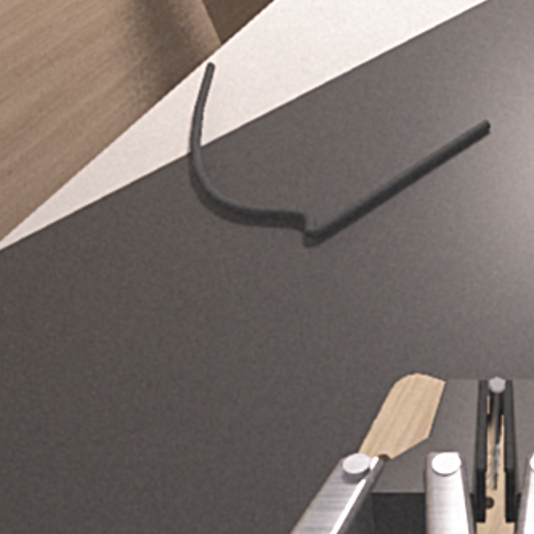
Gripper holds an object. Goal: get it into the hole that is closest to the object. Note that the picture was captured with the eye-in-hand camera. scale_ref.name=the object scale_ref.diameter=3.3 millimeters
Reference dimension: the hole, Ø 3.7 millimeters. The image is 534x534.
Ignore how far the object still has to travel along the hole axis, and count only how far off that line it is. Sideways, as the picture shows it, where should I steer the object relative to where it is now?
Further left
